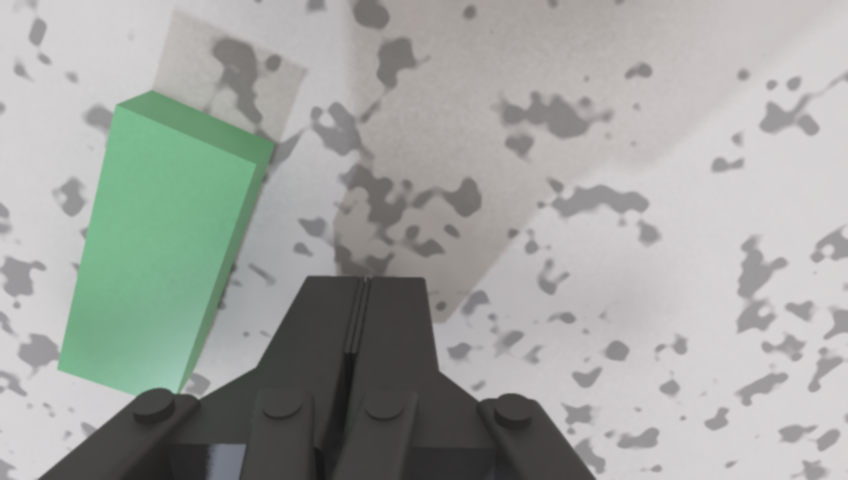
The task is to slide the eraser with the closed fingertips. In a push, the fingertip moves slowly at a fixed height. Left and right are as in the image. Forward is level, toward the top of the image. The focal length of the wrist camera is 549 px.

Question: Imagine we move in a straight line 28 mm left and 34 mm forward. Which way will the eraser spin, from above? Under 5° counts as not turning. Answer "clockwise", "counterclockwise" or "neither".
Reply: counterclockwise
